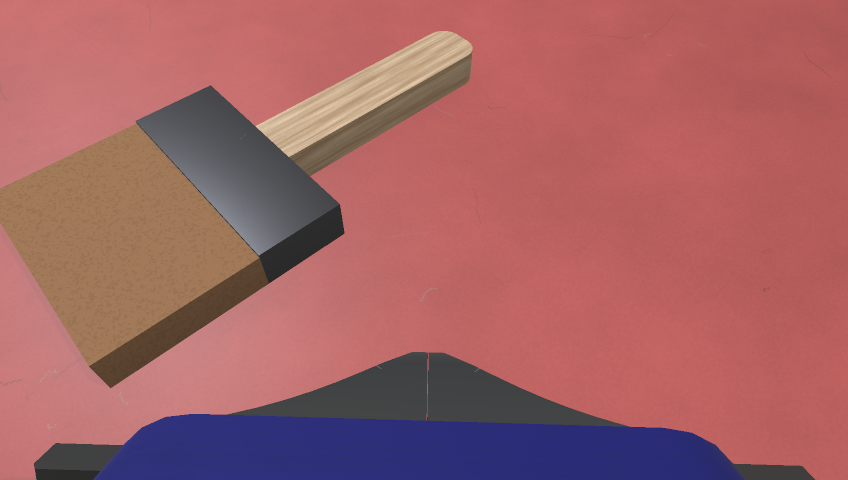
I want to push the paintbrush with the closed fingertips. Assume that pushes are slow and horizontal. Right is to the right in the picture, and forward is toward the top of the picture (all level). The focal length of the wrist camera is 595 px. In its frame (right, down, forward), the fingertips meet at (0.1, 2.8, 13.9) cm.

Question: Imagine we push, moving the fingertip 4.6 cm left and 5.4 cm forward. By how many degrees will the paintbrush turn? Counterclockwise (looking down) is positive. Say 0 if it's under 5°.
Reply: 0
